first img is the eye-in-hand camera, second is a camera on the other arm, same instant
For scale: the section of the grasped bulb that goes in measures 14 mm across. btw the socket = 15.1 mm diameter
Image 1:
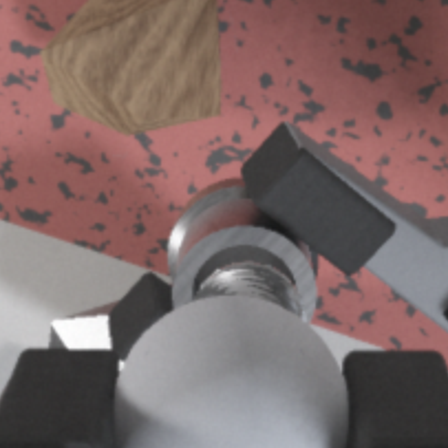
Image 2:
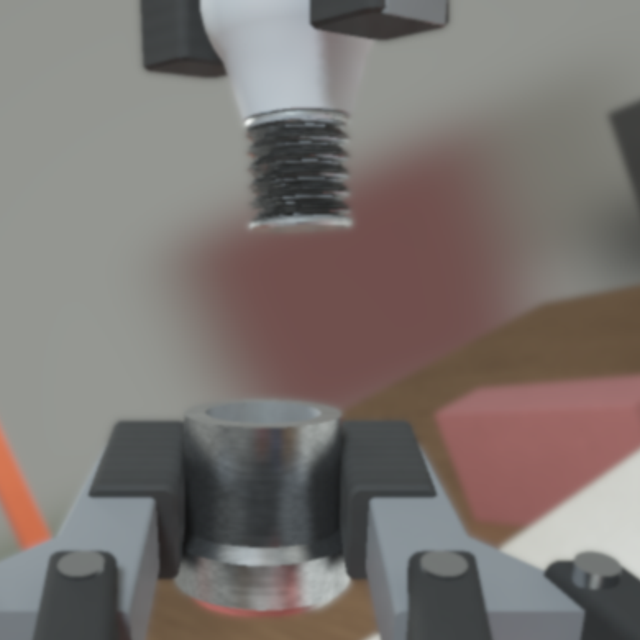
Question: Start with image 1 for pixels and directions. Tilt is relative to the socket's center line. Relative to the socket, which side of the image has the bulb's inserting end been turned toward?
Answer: Right
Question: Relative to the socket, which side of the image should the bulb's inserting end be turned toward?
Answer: Left
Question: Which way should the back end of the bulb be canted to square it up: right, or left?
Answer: It should be canted right.
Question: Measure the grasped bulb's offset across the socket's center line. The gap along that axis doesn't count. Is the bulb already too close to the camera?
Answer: Yes
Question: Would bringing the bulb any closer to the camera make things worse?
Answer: Yes
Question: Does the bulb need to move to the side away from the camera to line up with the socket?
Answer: Yes
